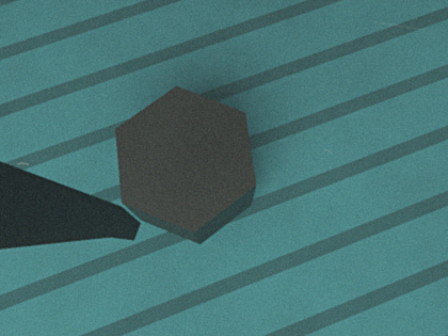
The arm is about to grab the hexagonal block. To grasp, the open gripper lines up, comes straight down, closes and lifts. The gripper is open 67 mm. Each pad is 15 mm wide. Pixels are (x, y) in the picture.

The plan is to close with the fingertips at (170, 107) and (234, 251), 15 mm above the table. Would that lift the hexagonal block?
Yes.
